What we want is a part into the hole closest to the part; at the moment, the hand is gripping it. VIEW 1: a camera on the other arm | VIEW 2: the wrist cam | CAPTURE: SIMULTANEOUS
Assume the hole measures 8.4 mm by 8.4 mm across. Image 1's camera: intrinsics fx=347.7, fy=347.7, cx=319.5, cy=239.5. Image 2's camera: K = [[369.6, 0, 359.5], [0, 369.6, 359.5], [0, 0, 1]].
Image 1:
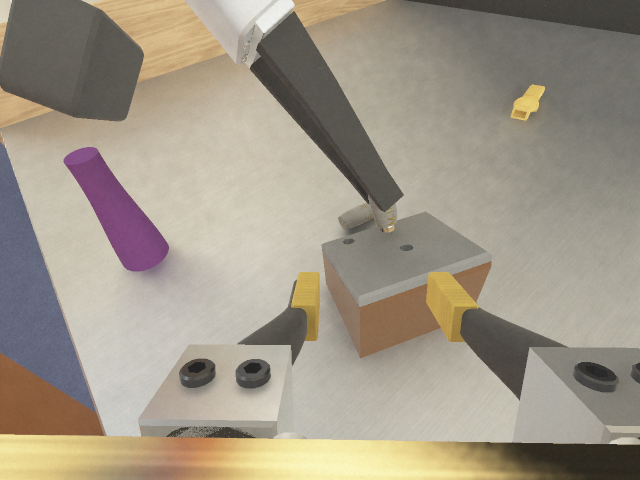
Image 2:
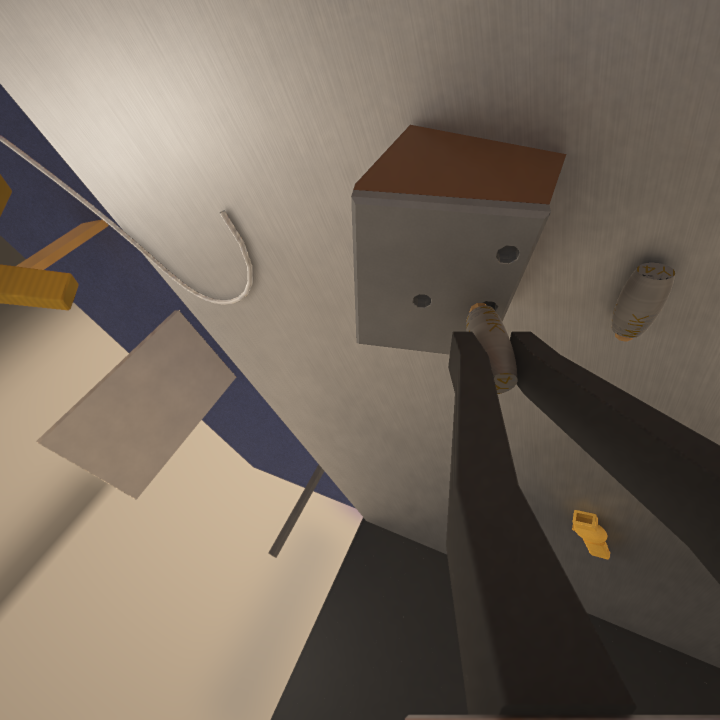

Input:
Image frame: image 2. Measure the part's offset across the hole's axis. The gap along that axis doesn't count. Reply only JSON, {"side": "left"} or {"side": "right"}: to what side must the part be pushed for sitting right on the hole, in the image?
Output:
{"side": "right"}
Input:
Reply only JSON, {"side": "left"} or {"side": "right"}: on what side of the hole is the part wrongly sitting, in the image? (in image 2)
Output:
{"side": "left"}
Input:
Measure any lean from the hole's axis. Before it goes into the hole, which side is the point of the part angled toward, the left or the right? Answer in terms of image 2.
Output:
It's angled toward the left.
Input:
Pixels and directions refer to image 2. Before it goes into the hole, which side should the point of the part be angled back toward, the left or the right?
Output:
It should be angled back toward the right.
